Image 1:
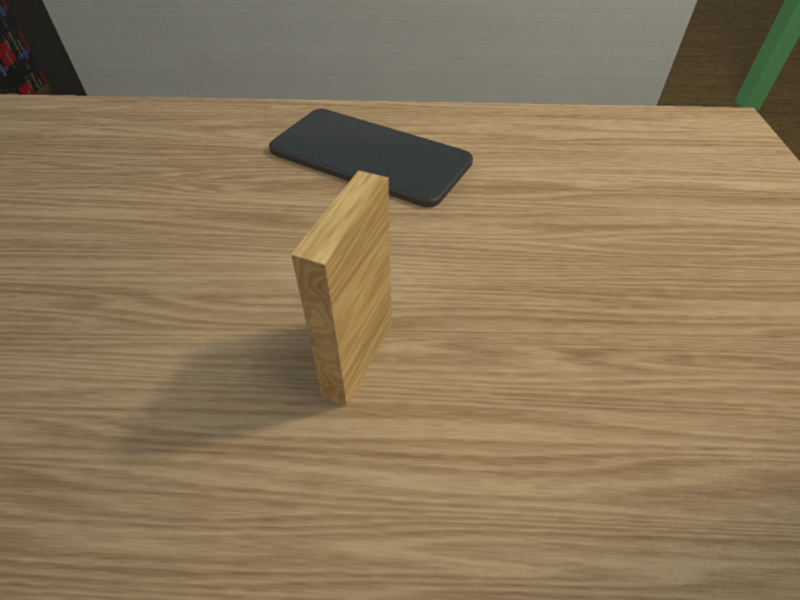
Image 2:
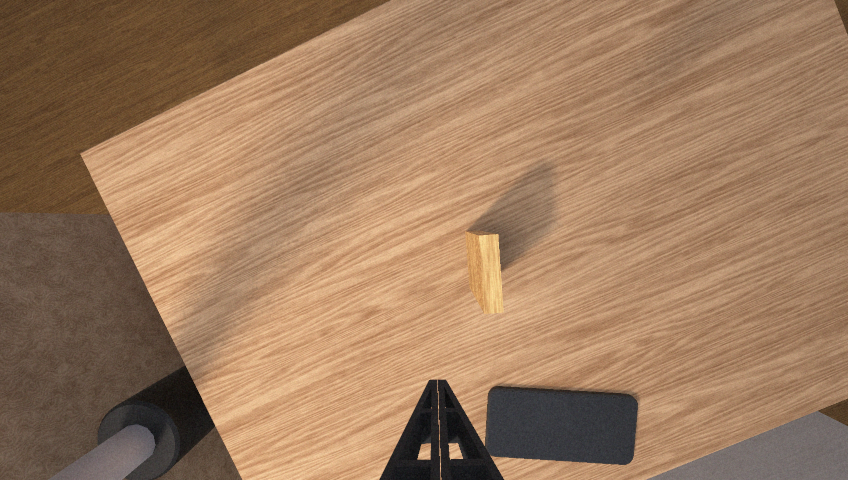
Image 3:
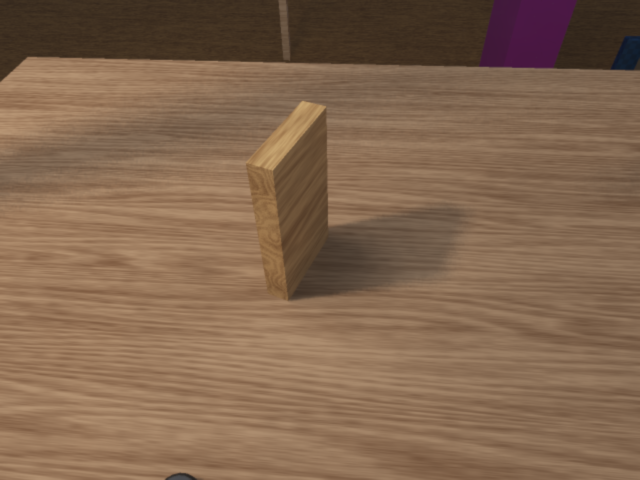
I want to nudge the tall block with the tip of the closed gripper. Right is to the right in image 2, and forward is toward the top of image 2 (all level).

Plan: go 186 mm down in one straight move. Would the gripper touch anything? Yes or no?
No
